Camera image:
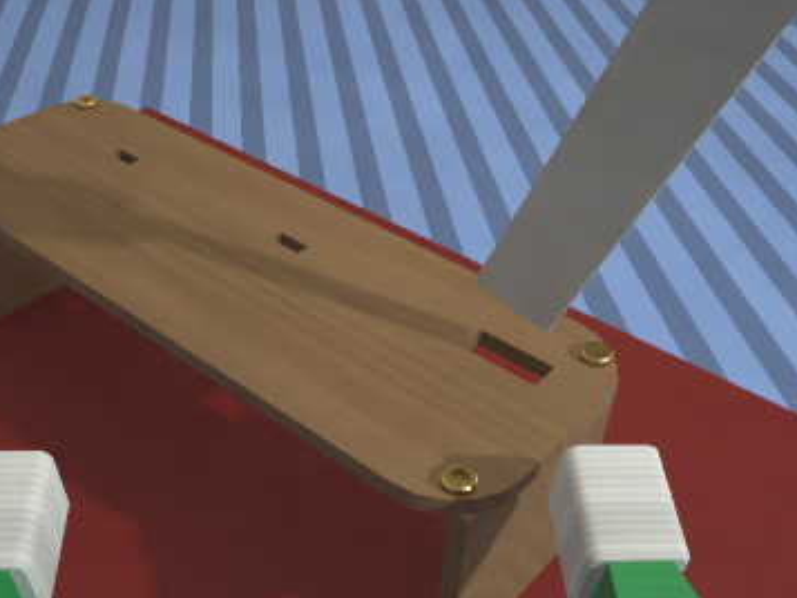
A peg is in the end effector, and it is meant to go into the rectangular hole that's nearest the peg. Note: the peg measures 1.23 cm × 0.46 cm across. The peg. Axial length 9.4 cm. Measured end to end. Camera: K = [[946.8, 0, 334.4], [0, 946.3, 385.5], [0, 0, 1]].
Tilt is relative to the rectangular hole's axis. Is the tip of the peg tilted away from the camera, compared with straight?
Yes
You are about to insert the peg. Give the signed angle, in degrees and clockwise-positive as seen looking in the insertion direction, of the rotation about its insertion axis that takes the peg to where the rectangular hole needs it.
+11.0°
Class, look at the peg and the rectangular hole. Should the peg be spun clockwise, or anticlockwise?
clockwise
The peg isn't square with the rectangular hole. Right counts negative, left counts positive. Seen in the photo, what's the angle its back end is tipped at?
-17.9°
